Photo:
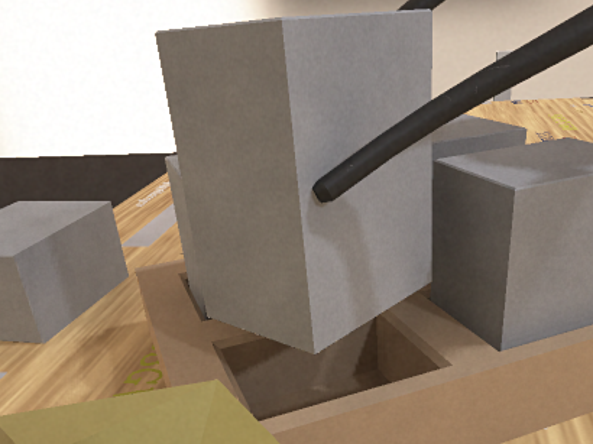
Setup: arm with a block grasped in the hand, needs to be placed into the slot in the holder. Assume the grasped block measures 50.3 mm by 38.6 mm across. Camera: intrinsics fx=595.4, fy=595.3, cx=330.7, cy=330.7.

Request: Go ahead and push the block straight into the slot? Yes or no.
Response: No. Tilt the block's back end 2° toward the camera, pivoting on its leading end. Roll it 28° clockwise, as seen from its back end. Move the block 2.8 mm toward the camera. Then guide it straight in.

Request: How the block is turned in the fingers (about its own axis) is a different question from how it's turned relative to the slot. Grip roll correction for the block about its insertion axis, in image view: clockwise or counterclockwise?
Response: clockwise
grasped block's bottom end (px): (323, 300)
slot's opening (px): (325, 352)
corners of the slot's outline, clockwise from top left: (219, 343), (376, 305), (442, 363), (256, 417)
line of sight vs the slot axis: 59°
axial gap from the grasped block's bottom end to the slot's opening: 15.3 mm
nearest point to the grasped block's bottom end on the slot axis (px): (321, 304)
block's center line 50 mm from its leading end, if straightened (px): (308, 109)
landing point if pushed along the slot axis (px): (326, 347)
